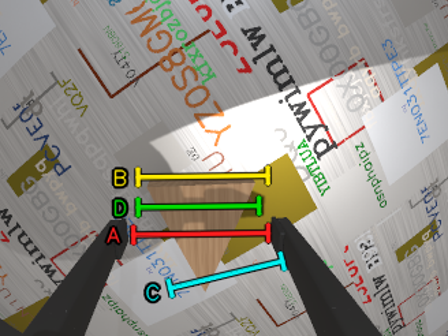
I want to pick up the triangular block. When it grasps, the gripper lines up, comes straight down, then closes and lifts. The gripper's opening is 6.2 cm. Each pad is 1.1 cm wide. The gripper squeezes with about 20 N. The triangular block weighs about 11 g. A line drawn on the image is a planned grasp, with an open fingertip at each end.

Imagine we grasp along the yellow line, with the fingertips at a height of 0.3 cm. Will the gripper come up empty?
No.
